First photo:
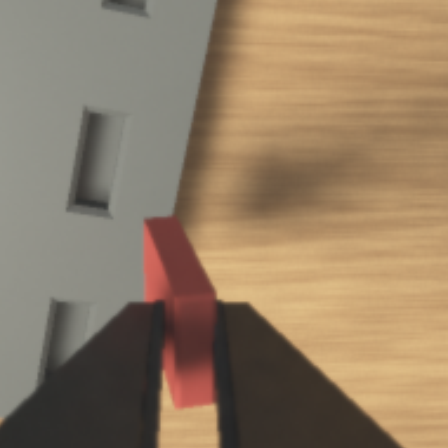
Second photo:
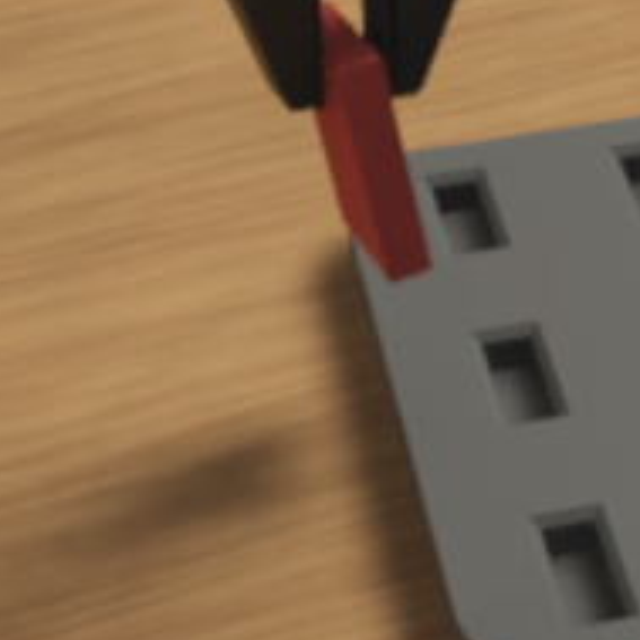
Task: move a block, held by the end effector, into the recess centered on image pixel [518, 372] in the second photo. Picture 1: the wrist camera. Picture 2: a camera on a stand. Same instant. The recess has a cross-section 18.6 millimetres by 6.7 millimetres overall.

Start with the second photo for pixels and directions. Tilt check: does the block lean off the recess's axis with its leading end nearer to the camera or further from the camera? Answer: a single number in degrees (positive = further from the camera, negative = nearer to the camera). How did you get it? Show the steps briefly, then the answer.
If it were straight, the block would be seen about 57° from end-on
It's seen about 59° from end-on
Its rear end leans 59 - 57 = 2° further from the camera, so its leading end points nearer to the camera
=> -2
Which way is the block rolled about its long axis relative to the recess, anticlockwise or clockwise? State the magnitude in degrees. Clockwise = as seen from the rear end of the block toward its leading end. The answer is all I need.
12° anticlockwise
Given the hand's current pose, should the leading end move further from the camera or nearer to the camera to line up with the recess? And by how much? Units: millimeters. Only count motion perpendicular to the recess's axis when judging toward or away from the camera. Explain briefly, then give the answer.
The second photo: leading end at (388, 247), recess at (518, 372)
The first photo: leading end at (159, 261), recess at (99, 163)
Let g be the gap along the axis, d the offset away from the second photo's camera, and s the offset to the right in the second photo
s ≈ -14.4 mm
In the second photo it looks 17.3 mm out along the axis: 0.8 g + 0.59 d + 0.02 s = 17.3
In the first photo it looks 17.6 mm out along the axis: 0.23 g + 0.94 d - 0.26 s = 17.6
Solving: g = 13.6 mm, d = 11.4 mm
=> 11.4 mm nearer
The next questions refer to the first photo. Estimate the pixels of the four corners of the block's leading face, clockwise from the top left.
(146, 219), (172, 218), (172, 301), (148, 303)
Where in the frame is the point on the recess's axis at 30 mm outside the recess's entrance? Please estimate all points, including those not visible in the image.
(99, 210)
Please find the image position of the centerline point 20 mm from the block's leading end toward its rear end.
(181, 317)
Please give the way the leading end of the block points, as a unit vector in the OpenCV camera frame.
[-0.20, -0.29, 0.94]
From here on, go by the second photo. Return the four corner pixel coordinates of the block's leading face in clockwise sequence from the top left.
(349, 225), (382, 213), (427, 271), (394, 283)
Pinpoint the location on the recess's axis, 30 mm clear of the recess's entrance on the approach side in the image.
(496, 171)
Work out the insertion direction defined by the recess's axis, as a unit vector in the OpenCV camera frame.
[0.00, 0.73, 0.69]
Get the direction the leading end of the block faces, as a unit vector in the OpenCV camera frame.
[0.09, 0.73, 0.68]
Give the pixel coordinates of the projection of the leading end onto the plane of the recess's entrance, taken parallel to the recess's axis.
(400, 333)
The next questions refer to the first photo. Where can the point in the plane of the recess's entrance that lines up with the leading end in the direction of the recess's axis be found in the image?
(154, 236)
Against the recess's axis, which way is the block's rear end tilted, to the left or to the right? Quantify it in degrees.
4° right
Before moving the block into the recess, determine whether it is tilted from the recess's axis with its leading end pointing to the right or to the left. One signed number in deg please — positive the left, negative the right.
4
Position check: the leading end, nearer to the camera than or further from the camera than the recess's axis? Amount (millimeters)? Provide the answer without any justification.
16.2 mm further
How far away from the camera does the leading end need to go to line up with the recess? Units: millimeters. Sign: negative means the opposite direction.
-16.2
